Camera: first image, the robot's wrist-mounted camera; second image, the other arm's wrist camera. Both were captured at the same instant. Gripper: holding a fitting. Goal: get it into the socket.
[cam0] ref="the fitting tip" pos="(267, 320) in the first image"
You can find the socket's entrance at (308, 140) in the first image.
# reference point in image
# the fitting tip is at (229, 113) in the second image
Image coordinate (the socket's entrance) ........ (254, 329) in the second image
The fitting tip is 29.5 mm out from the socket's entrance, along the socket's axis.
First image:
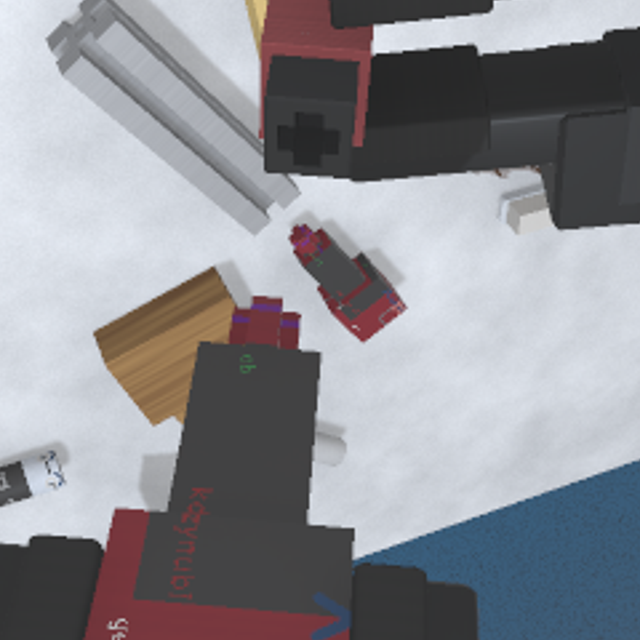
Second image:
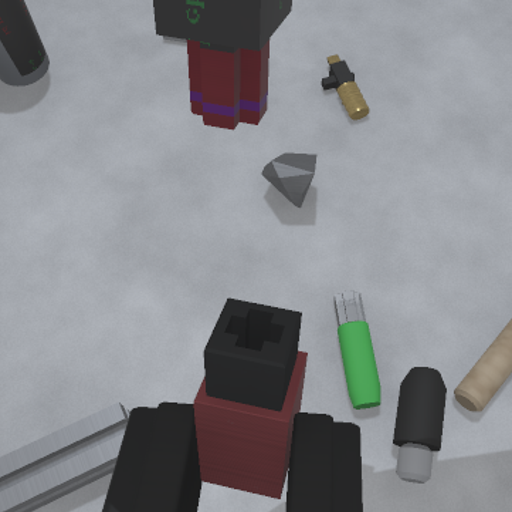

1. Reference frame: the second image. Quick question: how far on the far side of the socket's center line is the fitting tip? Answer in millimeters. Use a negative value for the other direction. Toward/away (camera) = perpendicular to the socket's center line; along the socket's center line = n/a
3.6
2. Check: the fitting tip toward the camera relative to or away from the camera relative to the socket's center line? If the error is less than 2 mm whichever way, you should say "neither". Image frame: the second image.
away
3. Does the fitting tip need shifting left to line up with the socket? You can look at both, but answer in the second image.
no
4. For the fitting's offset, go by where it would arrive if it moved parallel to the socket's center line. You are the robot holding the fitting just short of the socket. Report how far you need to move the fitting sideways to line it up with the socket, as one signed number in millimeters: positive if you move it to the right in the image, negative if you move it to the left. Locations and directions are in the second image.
+3.5 mm
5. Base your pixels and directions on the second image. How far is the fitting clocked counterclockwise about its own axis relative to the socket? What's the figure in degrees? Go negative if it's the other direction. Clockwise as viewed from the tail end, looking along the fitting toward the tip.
-0.7
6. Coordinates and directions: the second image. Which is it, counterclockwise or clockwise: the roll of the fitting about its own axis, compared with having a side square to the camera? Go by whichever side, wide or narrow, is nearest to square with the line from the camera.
clockwise
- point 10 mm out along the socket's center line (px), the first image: (303, 187)
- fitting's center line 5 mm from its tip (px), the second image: (229, 65)
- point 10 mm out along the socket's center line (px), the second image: (256, 274)
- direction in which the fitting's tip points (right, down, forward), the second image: [-0.07, 0.70, 0.71]
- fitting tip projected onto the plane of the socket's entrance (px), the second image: (231, 311)
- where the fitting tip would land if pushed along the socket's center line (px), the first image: (287, 166)
